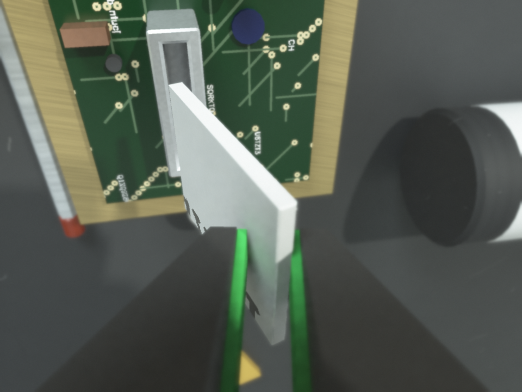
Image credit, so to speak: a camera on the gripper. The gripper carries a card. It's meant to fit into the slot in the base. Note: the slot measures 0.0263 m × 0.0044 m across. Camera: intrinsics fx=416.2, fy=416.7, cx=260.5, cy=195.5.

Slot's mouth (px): (183, 111)
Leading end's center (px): (183, 151)
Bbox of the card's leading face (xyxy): [168, 81, 195, 207]
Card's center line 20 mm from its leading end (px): (236, 223)
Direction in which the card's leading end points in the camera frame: [-0.49, -0.56, 0.68]
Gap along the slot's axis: 16 mm
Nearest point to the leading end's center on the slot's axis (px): (187, 153)
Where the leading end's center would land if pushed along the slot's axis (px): (179, 109)
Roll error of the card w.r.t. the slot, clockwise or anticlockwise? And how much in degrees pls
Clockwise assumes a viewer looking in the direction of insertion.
0°
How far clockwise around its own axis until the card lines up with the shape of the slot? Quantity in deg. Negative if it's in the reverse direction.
0
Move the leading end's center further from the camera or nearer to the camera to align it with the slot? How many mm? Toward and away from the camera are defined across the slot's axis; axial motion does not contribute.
1 mm further
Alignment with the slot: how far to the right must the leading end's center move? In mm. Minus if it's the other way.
+1
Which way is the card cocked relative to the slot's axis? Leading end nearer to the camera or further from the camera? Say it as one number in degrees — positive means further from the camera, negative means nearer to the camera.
-1
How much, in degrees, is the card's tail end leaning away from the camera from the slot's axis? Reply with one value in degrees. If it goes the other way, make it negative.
+1
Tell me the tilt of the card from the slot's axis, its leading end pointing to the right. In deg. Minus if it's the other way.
-18
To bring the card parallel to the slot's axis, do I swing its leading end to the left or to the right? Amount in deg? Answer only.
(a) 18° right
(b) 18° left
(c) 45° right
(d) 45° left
a
